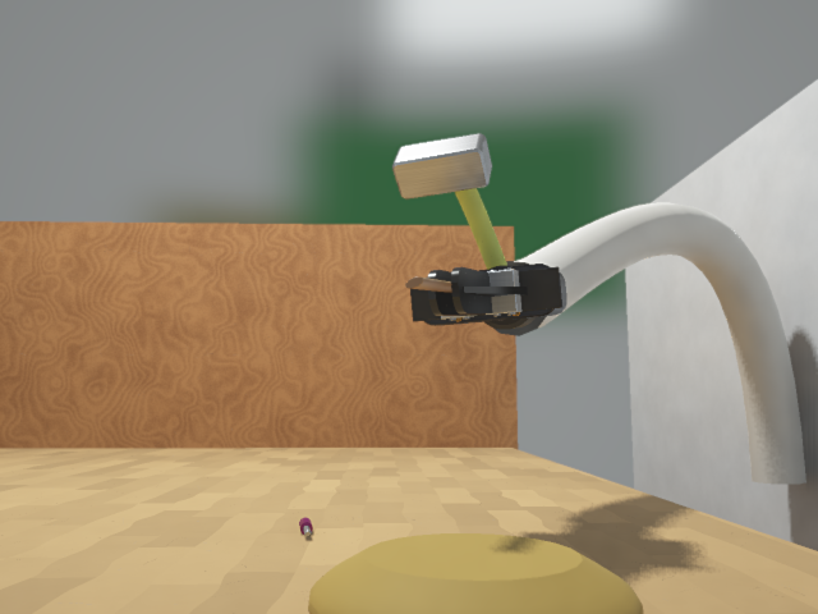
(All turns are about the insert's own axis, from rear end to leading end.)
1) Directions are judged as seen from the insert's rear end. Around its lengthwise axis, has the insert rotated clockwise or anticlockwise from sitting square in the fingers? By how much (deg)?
Clockwise, 14 degrees
